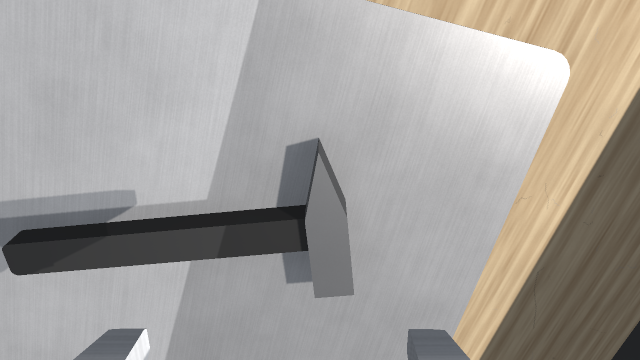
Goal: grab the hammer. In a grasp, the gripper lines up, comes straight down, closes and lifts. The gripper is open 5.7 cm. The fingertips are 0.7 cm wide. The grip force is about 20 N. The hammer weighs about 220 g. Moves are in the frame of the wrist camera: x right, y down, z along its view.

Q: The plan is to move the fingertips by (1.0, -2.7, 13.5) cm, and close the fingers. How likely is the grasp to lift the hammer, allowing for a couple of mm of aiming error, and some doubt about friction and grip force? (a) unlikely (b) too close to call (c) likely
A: c

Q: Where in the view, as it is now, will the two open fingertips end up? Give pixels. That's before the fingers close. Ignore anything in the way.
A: (264, 195) and (380, 195)

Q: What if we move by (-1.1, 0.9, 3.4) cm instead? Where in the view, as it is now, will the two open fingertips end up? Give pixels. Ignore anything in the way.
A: (150, 332) and (348, 332)

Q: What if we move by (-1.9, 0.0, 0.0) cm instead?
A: (63, 338) and (322, 338)

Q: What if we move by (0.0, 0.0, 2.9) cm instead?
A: (183, 305) and (389, 305)
